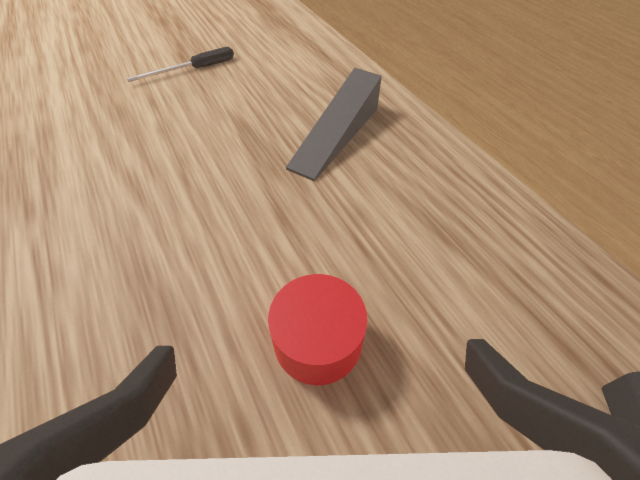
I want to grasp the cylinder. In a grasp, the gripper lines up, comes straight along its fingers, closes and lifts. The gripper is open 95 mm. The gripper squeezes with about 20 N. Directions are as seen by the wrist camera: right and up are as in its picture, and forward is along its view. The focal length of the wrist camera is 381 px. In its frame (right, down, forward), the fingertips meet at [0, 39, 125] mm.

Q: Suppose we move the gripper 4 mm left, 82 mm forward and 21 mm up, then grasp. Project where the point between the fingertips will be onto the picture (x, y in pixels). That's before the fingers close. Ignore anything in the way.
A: [313, 272]

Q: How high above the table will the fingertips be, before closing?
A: 32 mm

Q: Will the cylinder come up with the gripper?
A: No
